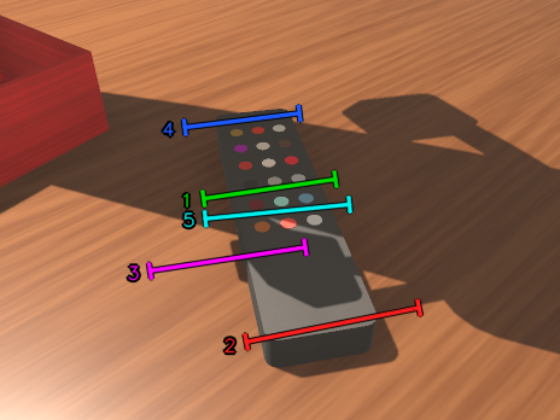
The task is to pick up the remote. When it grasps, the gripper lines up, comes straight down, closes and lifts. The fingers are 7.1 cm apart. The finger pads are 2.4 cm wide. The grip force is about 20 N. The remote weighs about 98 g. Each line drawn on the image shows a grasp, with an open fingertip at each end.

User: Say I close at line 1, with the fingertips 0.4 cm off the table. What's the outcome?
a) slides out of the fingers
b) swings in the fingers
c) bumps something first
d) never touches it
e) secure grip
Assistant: e
